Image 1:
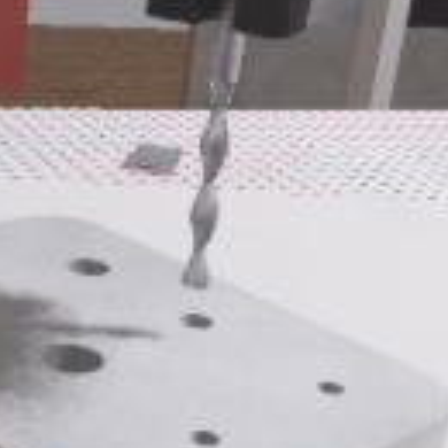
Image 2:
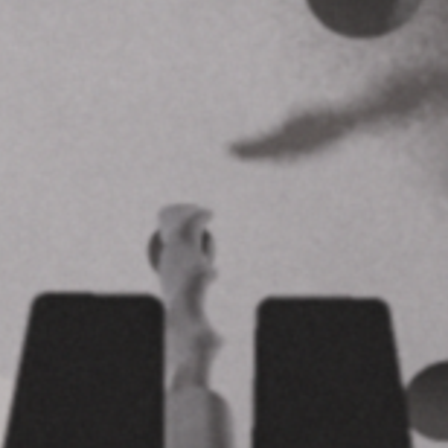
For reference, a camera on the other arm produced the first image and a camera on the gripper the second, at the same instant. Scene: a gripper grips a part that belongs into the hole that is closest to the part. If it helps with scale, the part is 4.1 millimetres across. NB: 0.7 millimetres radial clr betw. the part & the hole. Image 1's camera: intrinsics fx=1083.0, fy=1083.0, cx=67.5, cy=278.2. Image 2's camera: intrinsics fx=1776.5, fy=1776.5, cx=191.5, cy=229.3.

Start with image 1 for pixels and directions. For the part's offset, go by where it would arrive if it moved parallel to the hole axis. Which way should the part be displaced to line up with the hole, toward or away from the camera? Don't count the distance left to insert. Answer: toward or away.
away
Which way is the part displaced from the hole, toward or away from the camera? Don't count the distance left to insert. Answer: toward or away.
toward
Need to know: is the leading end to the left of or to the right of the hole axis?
left
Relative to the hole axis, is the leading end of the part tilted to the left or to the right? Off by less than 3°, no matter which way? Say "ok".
ok
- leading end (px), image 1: (194, 286)
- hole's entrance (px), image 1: (196, 321)
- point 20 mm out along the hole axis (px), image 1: (214, 197)
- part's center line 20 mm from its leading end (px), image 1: (212, 153)
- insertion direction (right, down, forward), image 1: [-0.09, 0.92, 0.37]
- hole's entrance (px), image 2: (181, 251)
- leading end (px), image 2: (185, 214)
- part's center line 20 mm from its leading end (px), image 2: (192, 337)
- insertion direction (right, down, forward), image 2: [-0.02, -0.39, 0.92]
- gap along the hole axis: 8.2 mm
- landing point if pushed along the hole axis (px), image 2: (183, 174)
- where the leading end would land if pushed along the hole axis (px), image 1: (187, 336)
